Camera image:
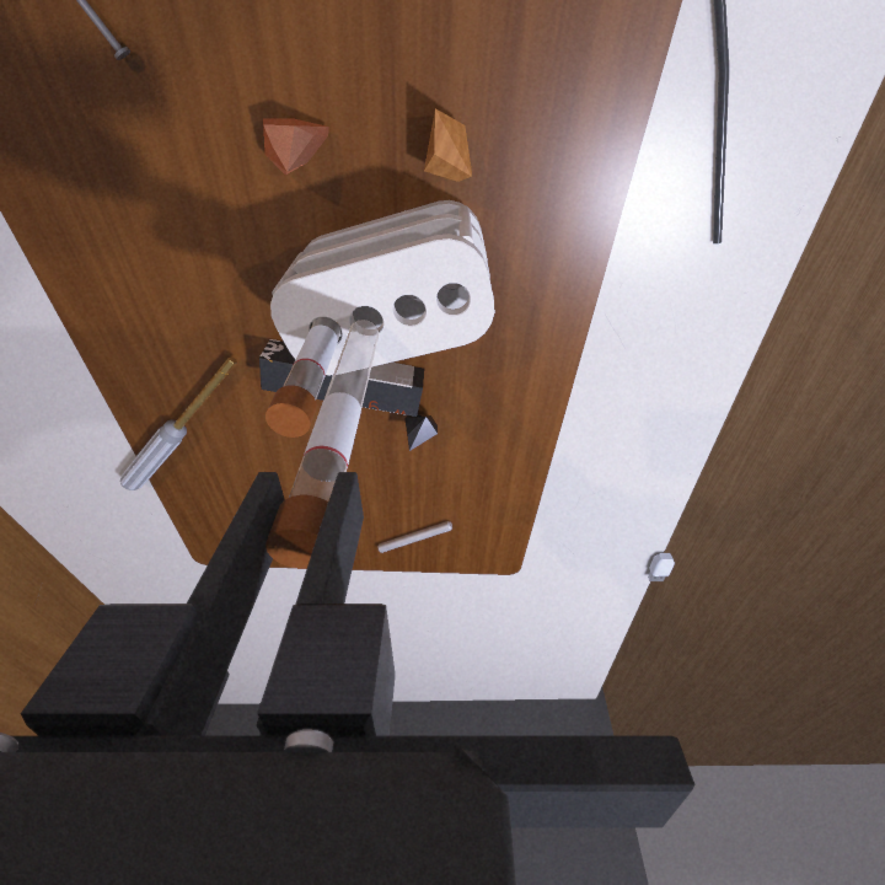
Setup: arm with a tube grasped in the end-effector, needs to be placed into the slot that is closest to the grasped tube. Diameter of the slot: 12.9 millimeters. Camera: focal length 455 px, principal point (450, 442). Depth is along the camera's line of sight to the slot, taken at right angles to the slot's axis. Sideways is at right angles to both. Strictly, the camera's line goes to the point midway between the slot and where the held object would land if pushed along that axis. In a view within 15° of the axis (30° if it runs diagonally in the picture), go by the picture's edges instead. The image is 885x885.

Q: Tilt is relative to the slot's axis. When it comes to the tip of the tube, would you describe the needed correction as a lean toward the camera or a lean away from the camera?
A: Toward
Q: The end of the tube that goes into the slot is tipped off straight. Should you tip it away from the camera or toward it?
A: toward
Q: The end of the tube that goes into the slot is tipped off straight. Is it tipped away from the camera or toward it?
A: away
